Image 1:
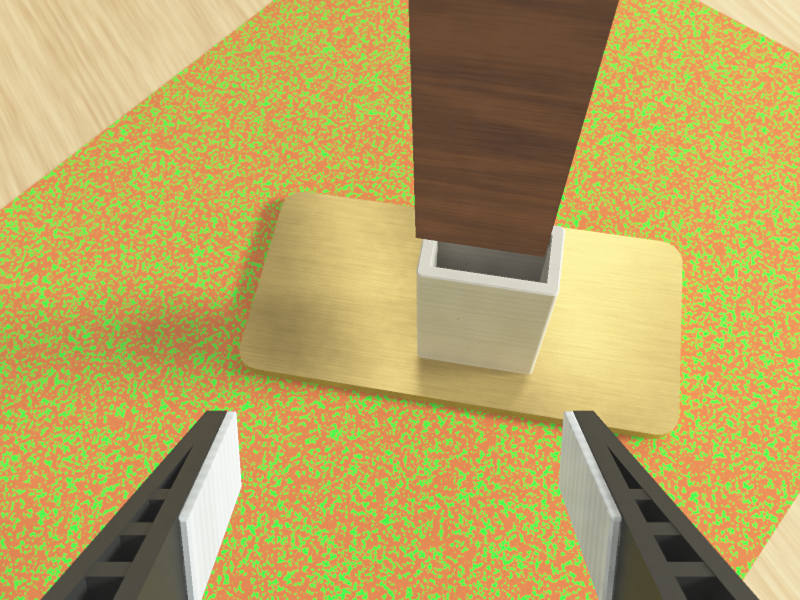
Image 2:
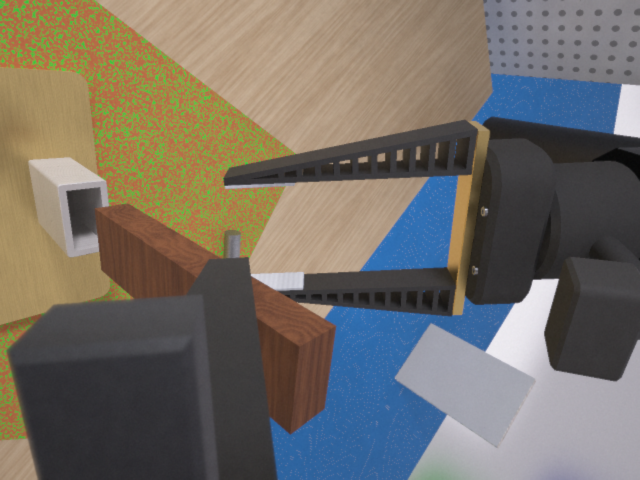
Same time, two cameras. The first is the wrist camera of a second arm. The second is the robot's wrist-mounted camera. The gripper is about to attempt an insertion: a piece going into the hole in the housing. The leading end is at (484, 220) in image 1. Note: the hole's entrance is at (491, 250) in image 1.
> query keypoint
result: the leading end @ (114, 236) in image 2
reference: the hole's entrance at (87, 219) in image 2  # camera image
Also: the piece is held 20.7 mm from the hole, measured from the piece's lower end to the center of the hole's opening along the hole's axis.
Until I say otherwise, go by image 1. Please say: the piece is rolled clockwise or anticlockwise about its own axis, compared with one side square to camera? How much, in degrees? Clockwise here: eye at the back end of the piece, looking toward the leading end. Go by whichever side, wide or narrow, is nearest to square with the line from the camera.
Clockwise, 2°

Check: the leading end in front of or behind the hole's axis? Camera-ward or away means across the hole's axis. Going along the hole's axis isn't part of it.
In front

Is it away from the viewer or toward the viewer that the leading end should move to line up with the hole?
Away

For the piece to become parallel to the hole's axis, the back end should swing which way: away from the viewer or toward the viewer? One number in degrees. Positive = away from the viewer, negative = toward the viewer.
3

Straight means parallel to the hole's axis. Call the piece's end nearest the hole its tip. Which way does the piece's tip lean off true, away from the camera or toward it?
Away
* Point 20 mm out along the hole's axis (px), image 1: (498, 207)
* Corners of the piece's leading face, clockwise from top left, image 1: (426, 185), (551, 203), (544, 257), (415, 237)
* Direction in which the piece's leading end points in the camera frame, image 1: [0.03, 0.41, 0.91]
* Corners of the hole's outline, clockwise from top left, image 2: (65, 190), (100, 187), (106, 244), (74, 251)
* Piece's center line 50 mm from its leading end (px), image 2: (170, 277)
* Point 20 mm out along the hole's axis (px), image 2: (102, 232)
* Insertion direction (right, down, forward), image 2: [-0.69, -0.34, 0.64]
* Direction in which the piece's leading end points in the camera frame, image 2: [-0.73, -0.33, 0.60]
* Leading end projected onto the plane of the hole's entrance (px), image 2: (98, 223)
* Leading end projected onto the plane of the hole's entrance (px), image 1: (478, 264)
